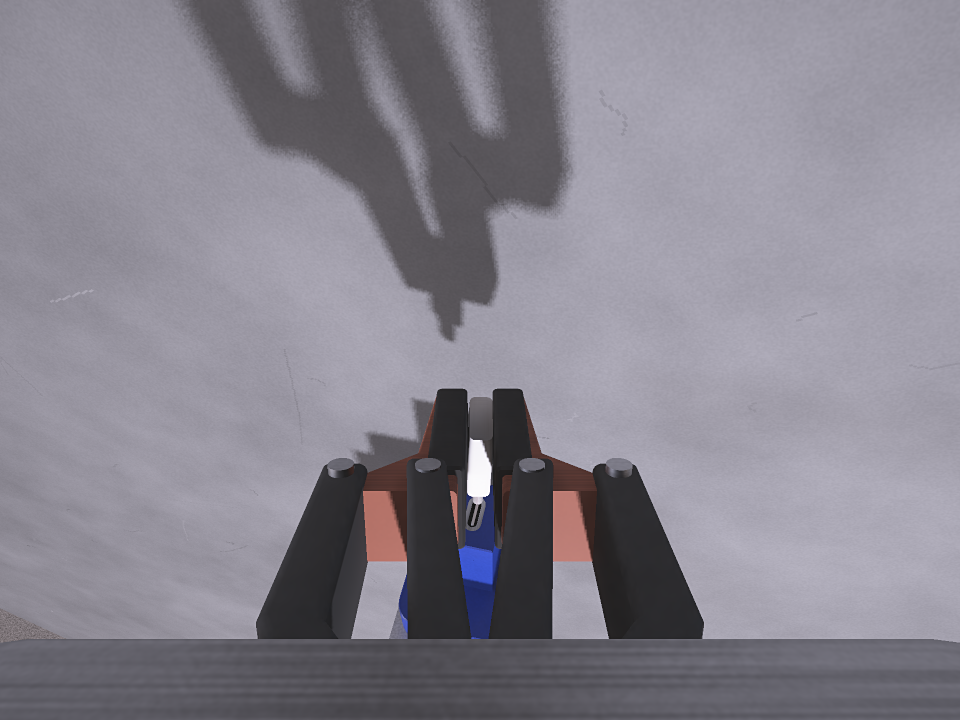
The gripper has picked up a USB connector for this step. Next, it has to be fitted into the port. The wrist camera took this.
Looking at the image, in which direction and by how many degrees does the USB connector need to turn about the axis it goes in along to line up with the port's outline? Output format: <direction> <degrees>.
clockwise 12.7
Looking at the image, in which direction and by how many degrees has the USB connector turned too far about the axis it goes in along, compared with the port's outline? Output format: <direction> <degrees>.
counterclockwise 12.7
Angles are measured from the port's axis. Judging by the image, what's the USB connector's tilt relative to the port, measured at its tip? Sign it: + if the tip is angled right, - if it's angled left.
-2.0°
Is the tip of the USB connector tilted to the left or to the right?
The tip is tilted to the left.
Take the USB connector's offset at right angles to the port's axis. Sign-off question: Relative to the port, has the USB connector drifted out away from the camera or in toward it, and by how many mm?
In toward the camera, 9.2 mm
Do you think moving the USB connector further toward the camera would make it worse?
Yes
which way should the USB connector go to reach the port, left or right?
left
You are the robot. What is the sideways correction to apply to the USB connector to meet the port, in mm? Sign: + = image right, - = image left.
-1.0 mm
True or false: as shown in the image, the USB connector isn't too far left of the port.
True
